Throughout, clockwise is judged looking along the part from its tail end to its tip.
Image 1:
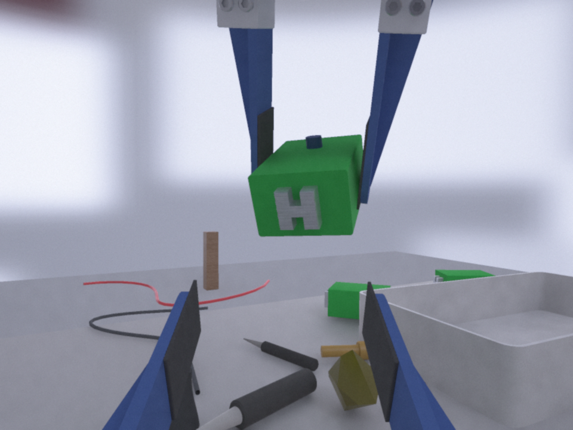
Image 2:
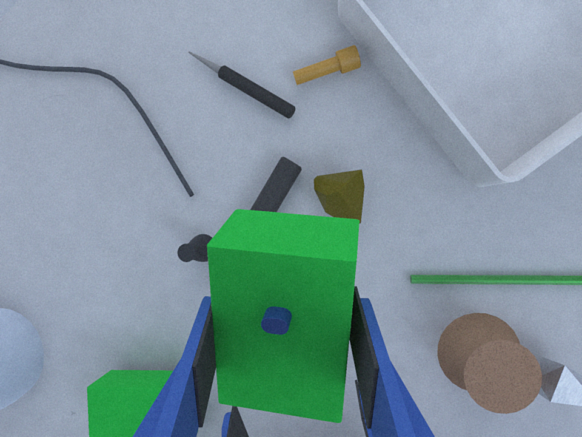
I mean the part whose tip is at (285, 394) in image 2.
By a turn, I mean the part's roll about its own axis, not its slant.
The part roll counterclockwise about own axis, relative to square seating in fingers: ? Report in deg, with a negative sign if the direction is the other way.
-10
